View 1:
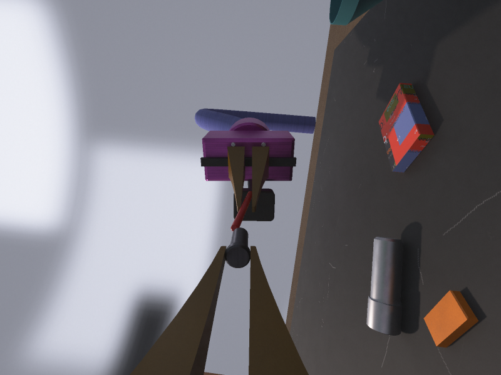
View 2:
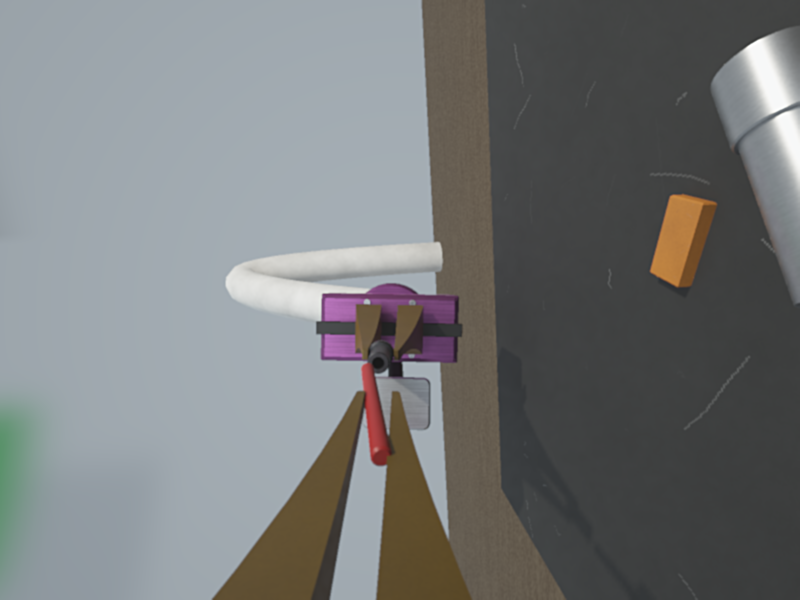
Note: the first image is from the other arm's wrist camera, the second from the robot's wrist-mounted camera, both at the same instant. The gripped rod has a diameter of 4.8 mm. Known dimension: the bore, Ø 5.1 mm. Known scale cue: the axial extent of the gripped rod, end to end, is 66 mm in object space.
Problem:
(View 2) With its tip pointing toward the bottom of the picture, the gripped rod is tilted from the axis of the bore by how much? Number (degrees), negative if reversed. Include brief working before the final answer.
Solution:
Tip at [367, 368]
50 mm back along its center line: [376, 425]
If it were straight, that would be at [349, 408]
The difference has a component of 17.8 px toward the bottom of the picture
At about 3.89 px/mm, that's 17.8 / 3.89 = 4.6 mm
Its back end leans asin(4.6 / 50) = 5° that way, so its tip points toward the top of the picture
Answer: -5

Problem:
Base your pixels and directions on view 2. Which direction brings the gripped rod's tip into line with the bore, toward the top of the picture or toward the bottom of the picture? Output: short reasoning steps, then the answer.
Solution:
Tip at [367, 368], bore at [378, 363]
Gap along the axis ≈ 7.1 mm
Pushed straight in, it lands at [368, 364]
Its miss has a component of 1.8 px toward the bottom of the picture
Scale that way ≈ 2.5 px/mm
Offset = 1.8 / 2.5 = 0.7 mm
Answer: up

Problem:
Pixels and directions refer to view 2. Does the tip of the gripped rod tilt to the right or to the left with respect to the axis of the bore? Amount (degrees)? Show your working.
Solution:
Tip at [367, 368]
50 mm back along its center line: [376, 425]
If it were straight, that would be at [349, 408]
The difference has a component of 26.3 px to the right
At about 3.95 px/mm, that's 26.3 / 3.95 = 6.7 mm
Its back end leans asin(6.7 / 50) = 8° that way, so its tip points to the left
Answer: left, 8 degrees
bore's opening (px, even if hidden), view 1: [240, 234]
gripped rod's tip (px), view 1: [234, 228]
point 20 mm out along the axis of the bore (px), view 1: [241, 222]
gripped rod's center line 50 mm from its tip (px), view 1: [247, 200]
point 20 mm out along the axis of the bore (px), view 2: [374, 373]
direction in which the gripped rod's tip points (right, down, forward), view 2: [-0.13, -0.13, 0.98]
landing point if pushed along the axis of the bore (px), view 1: [233, 233]
